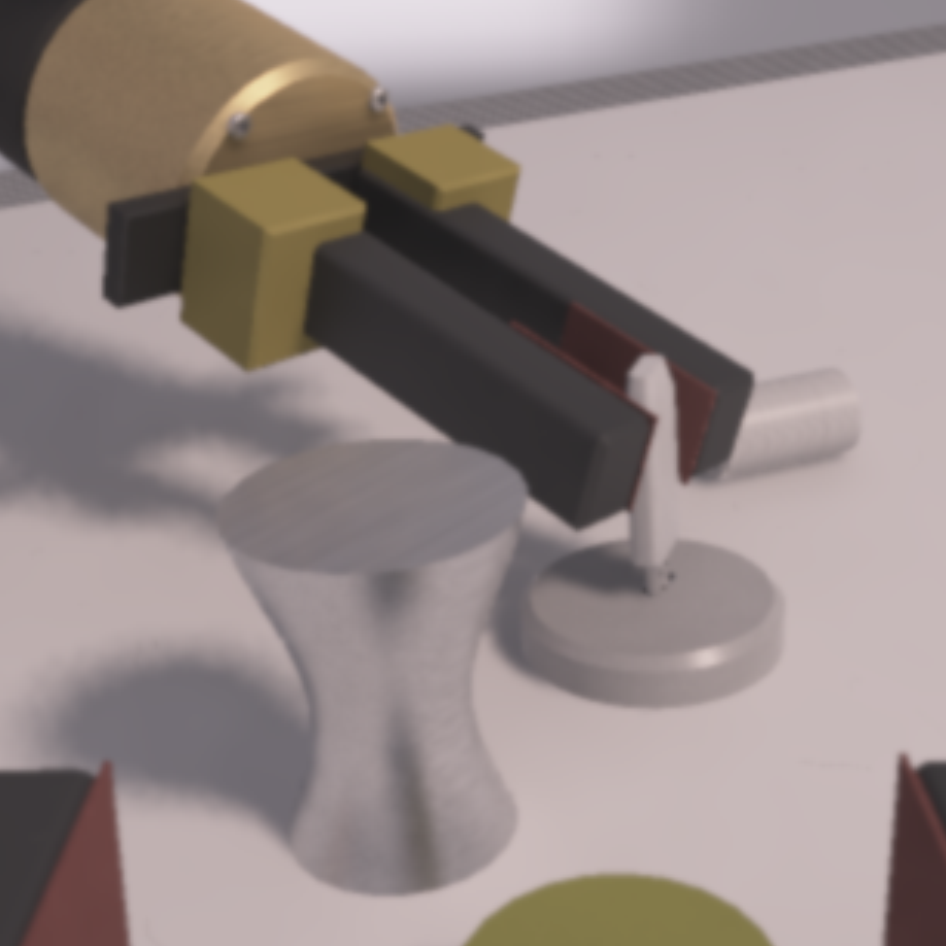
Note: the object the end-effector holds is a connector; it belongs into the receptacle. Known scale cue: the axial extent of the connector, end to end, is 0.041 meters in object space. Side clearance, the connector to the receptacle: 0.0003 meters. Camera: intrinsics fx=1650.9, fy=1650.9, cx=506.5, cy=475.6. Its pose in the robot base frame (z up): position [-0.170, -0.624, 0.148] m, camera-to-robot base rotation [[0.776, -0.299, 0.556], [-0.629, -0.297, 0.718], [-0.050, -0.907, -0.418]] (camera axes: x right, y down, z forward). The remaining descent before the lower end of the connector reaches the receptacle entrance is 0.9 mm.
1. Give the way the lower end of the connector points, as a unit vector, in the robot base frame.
[0.05, 0.00, -1.00]

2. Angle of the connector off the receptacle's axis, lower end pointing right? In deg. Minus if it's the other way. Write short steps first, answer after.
Lower end at (658, 583)
30 mm back along its center line: (649, 427)
If it were straight, that would be at (655, 424)
The difference has a component of 6.2 px left
At about 6.06 px/mm, that's 6.2 / 6.06 = 1.0 mm
Its tail end leans asin(1.0 / 30) = 2° that way, so its lower end points right
Answer: 2

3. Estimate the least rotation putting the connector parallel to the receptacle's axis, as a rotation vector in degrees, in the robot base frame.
[0, 3, 0]

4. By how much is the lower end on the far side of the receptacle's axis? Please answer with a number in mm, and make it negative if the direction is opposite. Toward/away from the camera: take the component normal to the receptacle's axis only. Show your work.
Lower end at (658, 583), receptacle at (658, 583)
Gap along the axis ≈ 0.9 mm
Pushed straight in, it lands at (658, 587)
Its miss has a component of 4.3 px to the near side
Scale that way ≈ 2.76 px/mm
Offset = 4.3 / 2.76 = 1.6 mm
Answer: -1.6

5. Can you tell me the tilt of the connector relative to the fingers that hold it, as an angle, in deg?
73
